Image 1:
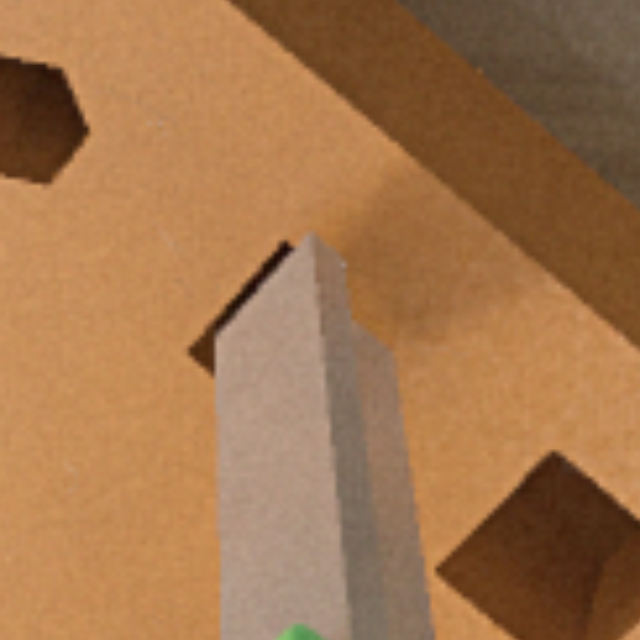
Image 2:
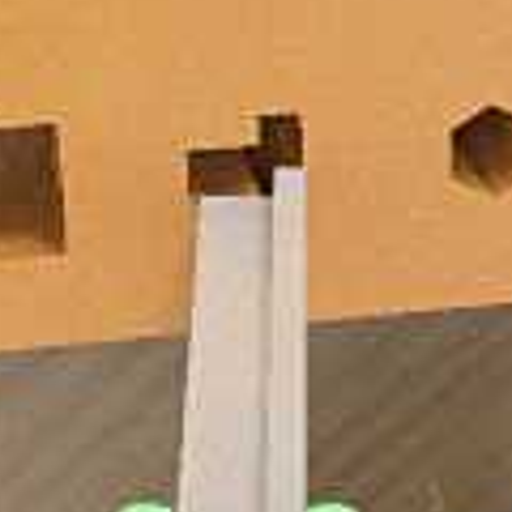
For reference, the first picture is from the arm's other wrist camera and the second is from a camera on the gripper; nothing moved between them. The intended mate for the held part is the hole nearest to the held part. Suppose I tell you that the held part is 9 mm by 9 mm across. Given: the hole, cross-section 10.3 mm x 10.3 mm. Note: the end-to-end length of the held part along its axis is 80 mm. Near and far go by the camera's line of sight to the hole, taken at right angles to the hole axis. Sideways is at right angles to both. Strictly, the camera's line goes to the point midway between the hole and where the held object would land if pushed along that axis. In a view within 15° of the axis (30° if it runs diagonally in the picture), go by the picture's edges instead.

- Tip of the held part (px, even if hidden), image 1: (318, 326)
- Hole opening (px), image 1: (297, 349)
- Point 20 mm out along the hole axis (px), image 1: (231, 485)
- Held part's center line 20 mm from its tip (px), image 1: (330, 456)
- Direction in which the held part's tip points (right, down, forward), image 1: [0.01, -0.51, 0.86]
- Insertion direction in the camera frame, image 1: [0.23, -0.52, 0.82]
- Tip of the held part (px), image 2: (253, 213)
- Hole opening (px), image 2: (245, 173)
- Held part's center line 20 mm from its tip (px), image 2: (249, 326)
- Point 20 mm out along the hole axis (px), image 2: (276, 244)
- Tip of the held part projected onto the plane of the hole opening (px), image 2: (250, 205)
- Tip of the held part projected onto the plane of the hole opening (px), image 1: (324, 313)
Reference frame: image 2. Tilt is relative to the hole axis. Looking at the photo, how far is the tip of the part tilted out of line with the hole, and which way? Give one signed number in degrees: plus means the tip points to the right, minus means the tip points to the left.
11.2°
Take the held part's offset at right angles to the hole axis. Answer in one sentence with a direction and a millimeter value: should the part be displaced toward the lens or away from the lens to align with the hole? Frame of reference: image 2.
It should be displaced 3 mm toward the lens.
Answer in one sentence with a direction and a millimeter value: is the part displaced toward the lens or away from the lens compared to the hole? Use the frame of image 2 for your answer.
It is displaced 3 mm away from the lens.
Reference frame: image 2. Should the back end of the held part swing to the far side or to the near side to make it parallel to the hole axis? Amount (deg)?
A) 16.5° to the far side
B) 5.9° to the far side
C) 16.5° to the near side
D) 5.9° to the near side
D
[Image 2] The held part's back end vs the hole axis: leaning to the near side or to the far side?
Far side
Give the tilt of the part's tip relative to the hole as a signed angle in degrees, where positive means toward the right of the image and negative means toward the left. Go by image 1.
-10.8°
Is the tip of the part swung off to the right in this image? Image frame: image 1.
No.
